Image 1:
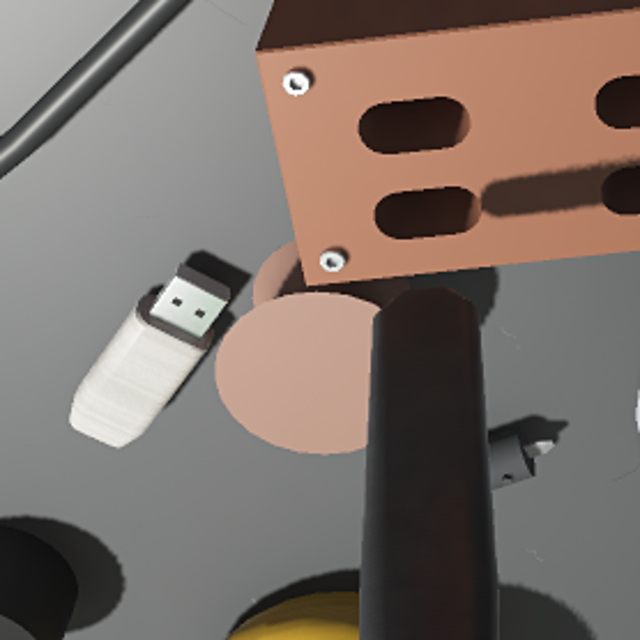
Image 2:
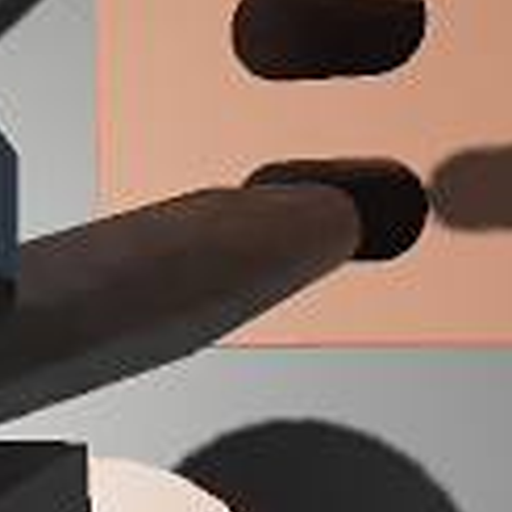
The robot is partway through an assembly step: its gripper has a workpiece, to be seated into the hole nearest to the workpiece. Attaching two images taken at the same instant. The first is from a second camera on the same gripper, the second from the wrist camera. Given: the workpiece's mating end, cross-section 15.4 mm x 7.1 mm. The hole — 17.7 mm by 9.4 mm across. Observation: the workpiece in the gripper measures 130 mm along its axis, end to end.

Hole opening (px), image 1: (427, 213)
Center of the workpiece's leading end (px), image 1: (425, 299)
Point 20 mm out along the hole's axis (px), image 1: (426, 293)
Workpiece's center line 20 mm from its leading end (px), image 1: (427, 415)
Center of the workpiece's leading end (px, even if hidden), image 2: (274, 225)
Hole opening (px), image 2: (328, 211)
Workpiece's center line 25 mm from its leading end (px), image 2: (190, 261)
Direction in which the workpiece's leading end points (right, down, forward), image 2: [0.39, -0.18, 0.90]
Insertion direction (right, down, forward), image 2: [0.40, -0.06, 0.92]
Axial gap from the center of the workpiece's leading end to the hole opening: 19.0 mm
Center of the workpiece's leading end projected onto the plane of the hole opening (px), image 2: (325, 230)
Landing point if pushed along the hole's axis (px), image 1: (427, 222)

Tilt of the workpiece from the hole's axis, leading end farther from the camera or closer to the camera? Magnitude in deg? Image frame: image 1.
7 degrees closer

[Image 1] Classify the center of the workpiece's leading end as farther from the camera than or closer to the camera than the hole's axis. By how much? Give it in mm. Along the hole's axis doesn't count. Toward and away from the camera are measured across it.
1.8 mm farther

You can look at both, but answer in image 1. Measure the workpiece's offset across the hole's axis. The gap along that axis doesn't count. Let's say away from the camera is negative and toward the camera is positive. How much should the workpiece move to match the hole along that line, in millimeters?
+1.8 mm

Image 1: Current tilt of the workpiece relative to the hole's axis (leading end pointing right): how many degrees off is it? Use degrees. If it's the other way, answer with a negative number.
-1
